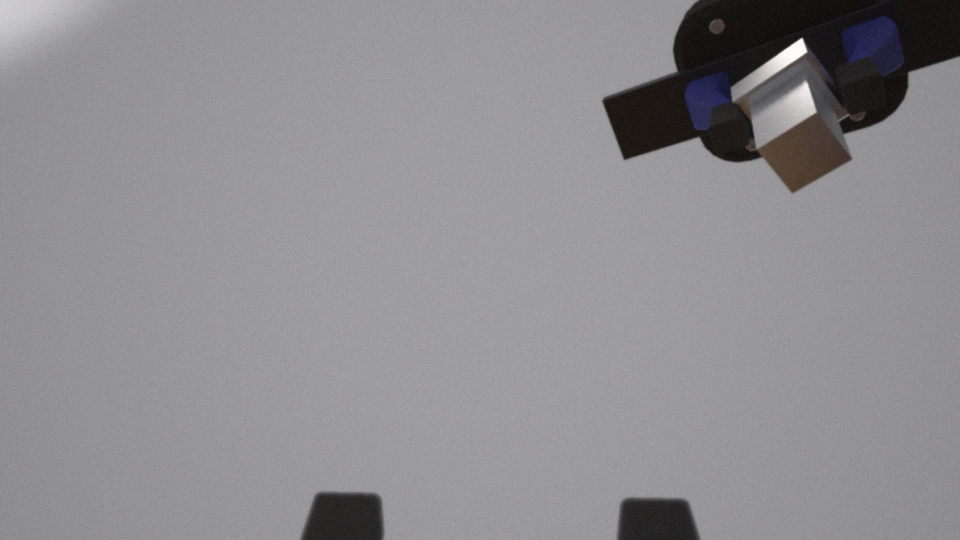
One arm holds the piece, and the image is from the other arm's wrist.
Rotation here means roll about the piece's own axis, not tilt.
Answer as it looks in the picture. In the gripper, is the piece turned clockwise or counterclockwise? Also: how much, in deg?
counterclockwise, 17.9°
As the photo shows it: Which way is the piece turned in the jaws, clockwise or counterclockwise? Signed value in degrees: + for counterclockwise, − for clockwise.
17.9
